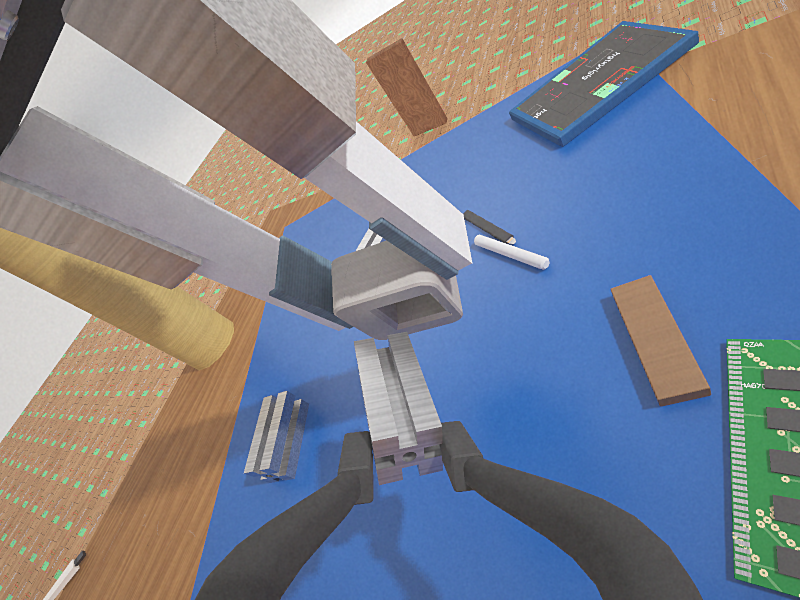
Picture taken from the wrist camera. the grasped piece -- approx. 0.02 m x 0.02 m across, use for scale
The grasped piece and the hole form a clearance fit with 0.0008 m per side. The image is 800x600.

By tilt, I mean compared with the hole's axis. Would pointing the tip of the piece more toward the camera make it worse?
No
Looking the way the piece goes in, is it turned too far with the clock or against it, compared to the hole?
With it
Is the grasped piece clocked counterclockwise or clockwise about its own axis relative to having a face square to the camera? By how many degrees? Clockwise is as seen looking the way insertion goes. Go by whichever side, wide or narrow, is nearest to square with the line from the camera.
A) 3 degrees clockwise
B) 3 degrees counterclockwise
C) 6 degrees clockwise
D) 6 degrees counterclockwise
C
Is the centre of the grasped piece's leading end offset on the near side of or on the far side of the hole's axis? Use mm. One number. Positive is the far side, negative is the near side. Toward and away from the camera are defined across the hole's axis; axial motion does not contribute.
3.3
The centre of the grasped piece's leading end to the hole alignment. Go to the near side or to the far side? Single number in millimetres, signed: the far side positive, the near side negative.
-3.3
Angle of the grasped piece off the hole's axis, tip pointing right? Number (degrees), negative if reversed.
-7
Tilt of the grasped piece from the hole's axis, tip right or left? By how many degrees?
Left, 7 degrees
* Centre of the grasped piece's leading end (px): [383, 357]
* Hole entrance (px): [412, 313]
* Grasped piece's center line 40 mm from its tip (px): [405, 440]
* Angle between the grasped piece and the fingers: 31 degrees
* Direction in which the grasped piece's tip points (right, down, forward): [-0.20, -0.52, 0.83]
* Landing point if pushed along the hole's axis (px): [379, 320]
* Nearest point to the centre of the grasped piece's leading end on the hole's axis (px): [417, 350]
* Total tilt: 33 degrees
